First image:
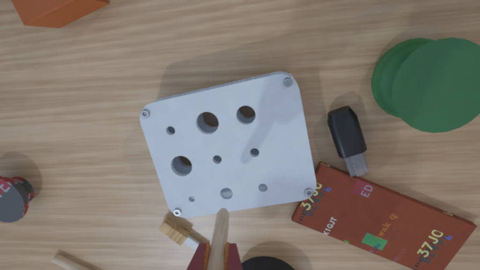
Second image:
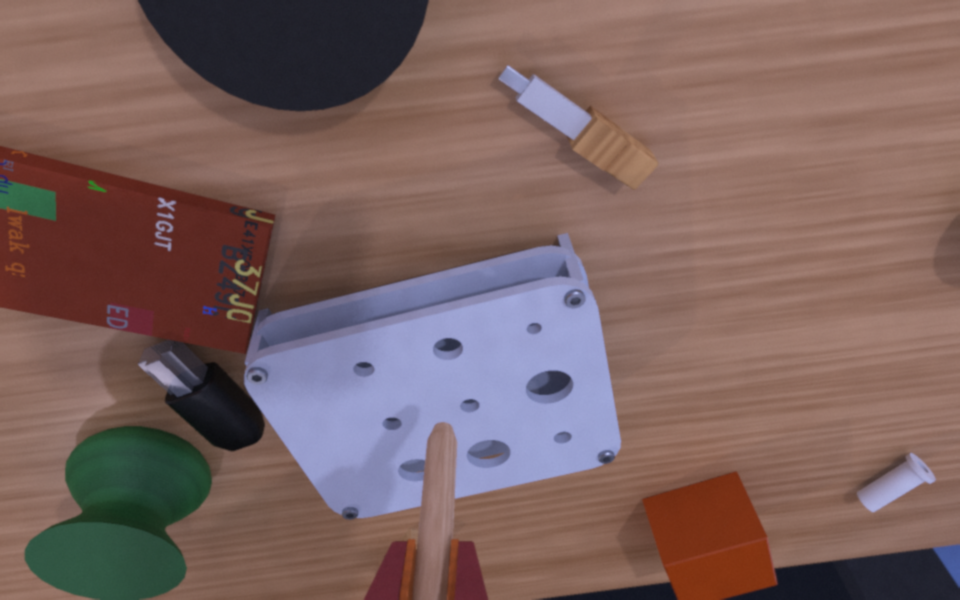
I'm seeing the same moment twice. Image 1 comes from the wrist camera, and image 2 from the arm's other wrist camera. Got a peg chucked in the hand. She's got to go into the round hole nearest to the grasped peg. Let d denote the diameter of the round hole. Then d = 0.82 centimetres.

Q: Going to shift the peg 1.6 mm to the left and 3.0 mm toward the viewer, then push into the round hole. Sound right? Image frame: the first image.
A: No. That move goes the wrong way. Swing the peg's back end 5 degrees to the left, pivoting on its tip. Shift the peg 1.6 mm to the left and 3.0 mm away from the viewer. Then guide it straight in.
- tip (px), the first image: (223, 211)
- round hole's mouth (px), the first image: (226, 193)
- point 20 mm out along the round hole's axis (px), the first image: (220, 210)
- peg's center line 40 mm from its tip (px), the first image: (216, 261)
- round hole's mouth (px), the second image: (448, 349)
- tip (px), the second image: (443, 428)
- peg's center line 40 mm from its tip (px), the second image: (431, 590)
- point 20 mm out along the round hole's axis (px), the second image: (451, 405)
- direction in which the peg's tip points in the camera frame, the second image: [0.01, -0.64, 0.77]
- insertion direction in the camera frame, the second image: [-0.08, -0.63, 0.77]
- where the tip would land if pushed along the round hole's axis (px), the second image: (439, 356)
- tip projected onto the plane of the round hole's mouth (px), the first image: (230, 190)
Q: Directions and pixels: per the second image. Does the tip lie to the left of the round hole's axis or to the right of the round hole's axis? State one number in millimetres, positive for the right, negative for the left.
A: -2.4
